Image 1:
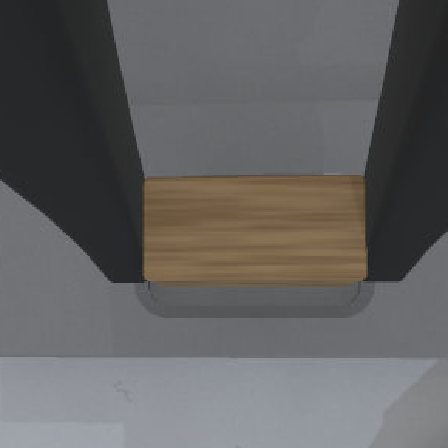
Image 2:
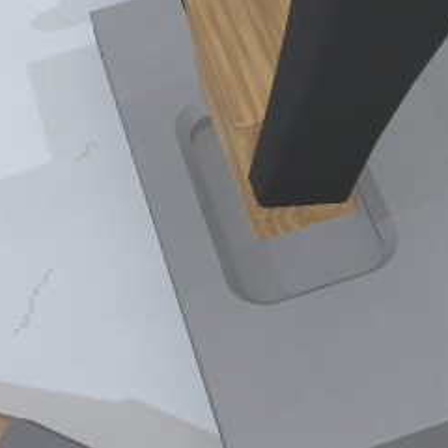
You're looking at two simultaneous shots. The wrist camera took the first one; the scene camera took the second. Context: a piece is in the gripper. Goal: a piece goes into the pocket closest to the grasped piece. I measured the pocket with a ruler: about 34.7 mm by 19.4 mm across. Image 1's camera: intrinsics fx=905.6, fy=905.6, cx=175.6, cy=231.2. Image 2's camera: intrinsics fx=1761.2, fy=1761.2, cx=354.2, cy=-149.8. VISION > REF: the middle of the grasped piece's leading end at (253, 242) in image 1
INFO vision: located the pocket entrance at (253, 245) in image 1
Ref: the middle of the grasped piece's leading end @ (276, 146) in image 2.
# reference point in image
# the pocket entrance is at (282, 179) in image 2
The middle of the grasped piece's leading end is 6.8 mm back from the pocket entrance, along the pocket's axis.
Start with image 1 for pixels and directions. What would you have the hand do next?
It's lined up and straight, so slide it straight in.
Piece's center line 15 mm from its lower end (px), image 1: (253, 232)
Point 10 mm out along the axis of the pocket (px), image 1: (253, 240)
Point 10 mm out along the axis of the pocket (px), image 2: (274, 130)
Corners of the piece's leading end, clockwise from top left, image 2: (199, 87), (293, 60), (359, 210), (257, 243)
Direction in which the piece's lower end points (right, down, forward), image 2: [0.08, 0.78, 0.63]
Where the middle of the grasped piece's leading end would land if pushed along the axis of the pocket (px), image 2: (281, 180)
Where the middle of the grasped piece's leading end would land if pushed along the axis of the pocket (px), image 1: (253, 246)
